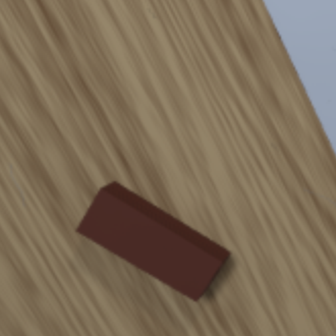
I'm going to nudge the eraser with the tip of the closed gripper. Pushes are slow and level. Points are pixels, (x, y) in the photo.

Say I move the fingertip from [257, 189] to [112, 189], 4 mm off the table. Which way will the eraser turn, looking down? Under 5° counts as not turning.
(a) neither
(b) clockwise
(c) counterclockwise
c
